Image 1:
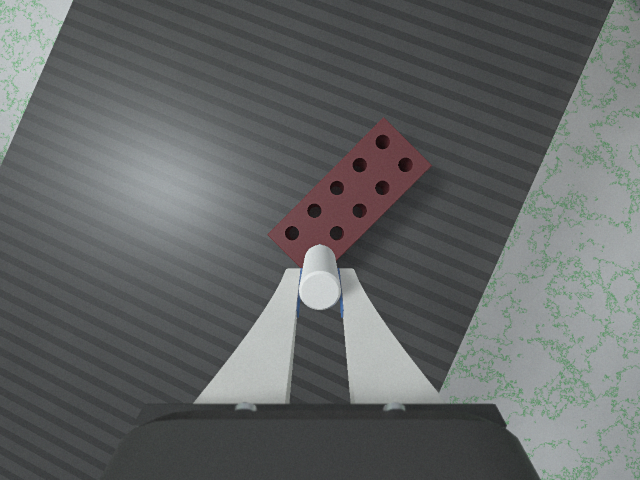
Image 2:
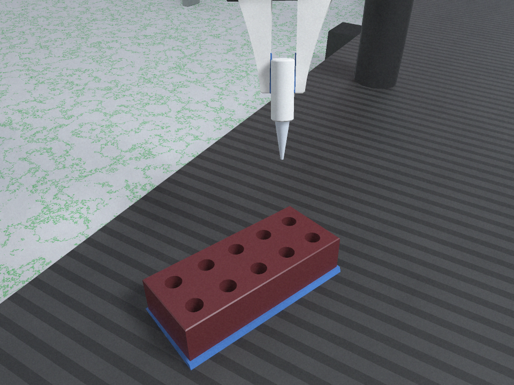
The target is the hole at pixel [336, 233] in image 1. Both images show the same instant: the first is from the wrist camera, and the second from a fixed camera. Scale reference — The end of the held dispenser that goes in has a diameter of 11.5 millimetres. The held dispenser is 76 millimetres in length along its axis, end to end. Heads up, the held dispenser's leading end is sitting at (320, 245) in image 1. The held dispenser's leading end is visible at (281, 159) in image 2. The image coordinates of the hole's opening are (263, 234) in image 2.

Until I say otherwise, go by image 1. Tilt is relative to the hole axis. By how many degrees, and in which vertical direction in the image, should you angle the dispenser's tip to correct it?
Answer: 11.9° down
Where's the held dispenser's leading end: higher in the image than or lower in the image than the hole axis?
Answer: Lower
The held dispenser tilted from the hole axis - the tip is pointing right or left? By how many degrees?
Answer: Left, 1.3 deg
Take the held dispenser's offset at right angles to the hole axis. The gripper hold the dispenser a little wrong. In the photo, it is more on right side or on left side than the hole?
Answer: Left side
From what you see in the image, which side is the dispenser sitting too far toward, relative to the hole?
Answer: The left
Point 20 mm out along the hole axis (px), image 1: (337, 233)
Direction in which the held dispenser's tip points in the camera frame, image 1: [0.00, -0.23, 0.97]
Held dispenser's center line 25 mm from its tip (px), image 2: (282, 128)
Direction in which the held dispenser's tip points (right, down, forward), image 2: [0.01, 0.93, 0.37]
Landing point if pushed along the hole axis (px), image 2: (280, 229)
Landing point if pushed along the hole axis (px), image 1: (321, 242)
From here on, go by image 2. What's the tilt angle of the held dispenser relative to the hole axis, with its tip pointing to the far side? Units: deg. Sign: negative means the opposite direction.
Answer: -11.9
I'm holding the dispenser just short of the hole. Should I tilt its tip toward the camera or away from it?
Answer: Away from the camera.
